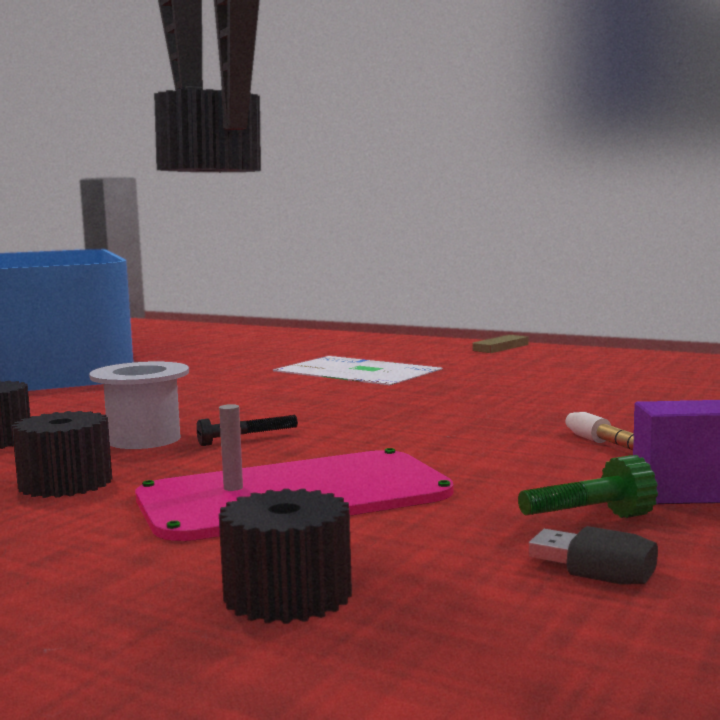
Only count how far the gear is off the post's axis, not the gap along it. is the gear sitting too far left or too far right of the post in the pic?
too far left
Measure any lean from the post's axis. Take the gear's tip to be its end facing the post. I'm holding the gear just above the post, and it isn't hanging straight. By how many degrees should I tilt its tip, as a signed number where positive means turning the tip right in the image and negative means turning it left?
1.7°
